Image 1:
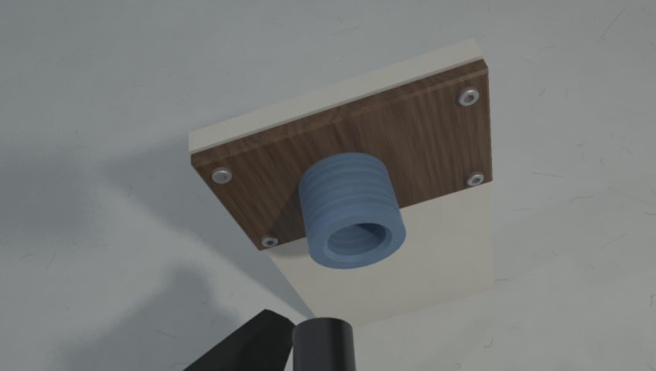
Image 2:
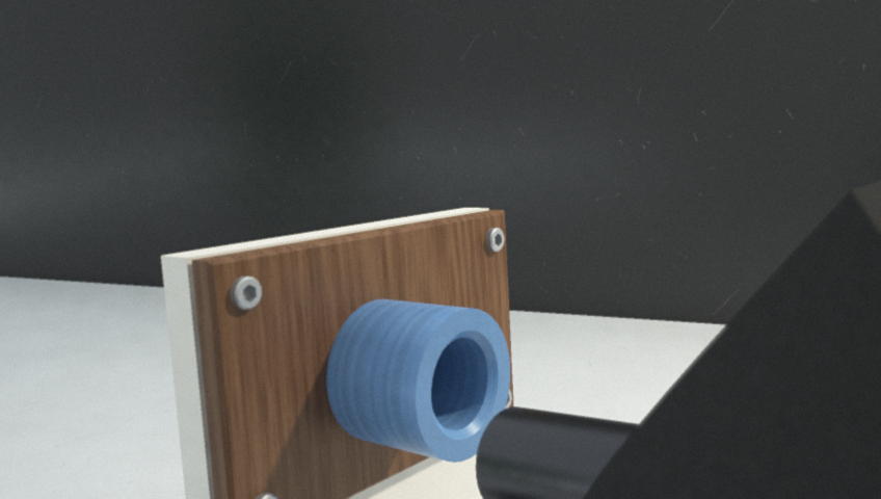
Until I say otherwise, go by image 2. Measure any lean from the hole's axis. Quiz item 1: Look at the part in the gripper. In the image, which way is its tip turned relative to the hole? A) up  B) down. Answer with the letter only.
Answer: B
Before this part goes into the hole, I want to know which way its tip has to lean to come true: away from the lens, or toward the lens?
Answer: Toward the lens
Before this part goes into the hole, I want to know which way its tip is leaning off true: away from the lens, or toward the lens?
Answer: Away from the lens
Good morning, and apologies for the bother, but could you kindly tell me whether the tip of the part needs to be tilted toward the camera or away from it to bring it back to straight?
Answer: Toward
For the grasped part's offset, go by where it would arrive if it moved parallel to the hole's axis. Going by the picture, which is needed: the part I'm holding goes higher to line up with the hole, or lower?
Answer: higher
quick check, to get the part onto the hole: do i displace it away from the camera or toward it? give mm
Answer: away from the camera, 10.7 mm
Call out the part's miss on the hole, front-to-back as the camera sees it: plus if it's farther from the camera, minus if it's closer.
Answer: -10.7 mm
